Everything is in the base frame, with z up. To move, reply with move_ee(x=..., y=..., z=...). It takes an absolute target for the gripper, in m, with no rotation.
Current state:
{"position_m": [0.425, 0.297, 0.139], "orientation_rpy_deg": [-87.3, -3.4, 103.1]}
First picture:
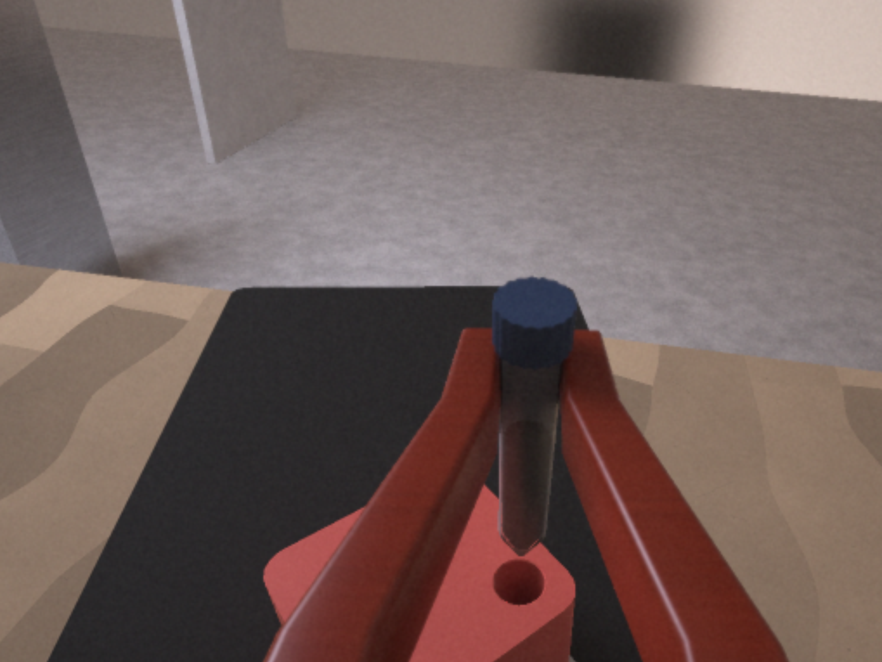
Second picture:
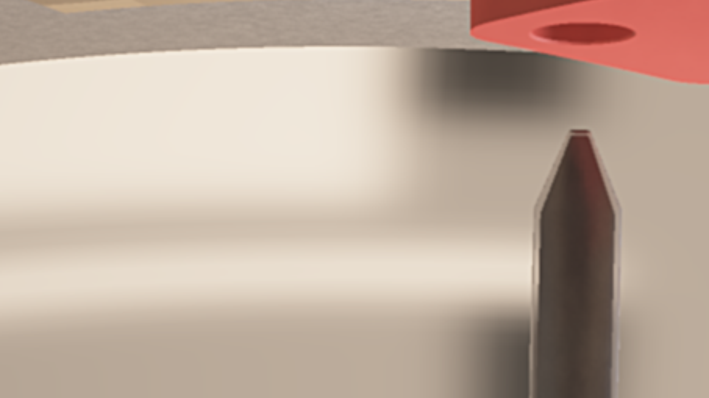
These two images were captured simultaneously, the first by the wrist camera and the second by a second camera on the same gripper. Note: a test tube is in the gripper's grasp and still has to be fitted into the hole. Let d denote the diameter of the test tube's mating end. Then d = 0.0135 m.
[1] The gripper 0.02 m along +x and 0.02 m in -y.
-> move_ee(x=0.445, y=0.277, z=0.139)
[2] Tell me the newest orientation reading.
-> [-87.3, -3.4, 103.1]
